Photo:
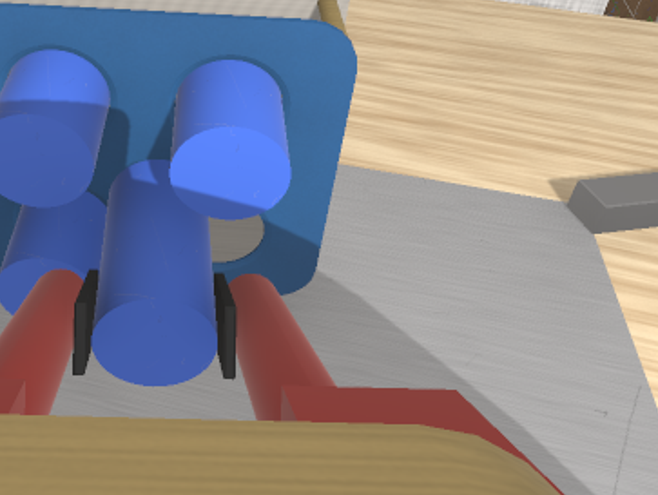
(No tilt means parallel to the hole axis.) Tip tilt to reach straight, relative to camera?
4° toward the camera.

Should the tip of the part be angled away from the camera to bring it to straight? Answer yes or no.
no

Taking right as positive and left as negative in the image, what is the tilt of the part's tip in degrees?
-3°

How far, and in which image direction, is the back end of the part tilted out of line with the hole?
3° to the right

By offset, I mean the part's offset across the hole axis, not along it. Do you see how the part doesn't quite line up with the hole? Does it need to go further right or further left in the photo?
It needs to go further right.

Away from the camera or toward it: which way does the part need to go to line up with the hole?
away

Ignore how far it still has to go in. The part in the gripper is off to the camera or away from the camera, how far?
To the camera, 15.0 mm.

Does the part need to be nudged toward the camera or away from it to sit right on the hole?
Away from it
